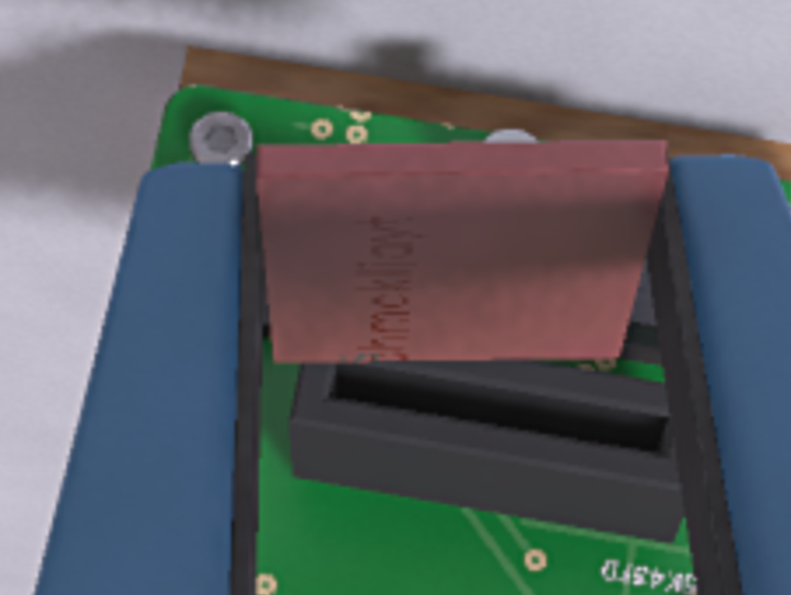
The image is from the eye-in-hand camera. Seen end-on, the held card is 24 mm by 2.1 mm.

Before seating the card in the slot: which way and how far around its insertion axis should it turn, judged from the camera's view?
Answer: clockwise 11°

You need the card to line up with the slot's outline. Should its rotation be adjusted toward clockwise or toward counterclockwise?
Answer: It should be adjusted toward clockwise.

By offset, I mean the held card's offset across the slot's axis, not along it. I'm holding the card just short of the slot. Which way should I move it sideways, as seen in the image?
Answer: Right.

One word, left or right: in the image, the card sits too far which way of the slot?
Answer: left

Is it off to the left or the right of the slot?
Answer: left
